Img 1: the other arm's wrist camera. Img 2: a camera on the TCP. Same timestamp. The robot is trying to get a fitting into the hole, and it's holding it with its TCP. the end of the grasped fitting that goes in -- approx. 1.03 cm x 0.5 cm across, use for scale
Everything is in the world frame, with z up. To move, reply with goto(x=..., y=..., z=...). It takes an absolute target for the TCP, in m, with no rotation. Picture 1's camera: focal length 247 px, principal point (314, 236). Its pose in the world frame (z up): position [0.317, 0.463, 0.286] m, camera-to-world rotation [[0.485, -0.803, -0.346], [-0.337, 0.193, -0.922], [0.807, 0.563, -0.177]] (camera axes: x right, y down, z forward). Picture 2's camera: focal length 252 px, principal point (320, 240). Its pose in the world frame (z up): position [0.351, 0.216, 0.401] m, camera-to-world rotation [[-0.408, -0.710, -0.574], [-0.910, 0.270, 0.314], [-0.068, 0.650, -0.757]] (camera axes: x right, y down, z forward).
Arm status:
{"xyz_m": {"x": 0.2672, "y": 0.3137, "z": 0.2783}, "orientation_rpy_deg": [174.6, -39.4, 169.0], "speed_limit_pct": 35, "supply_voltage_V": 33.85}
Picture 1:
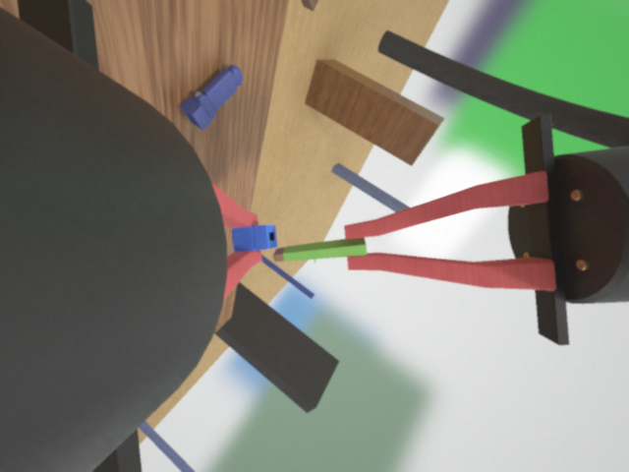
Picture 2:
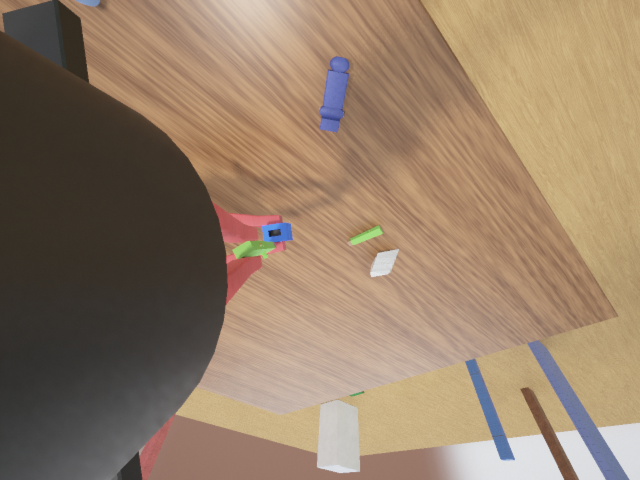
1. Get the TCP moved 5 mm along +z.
goto(x=0.2672, y=0.3137, z=0.2833)
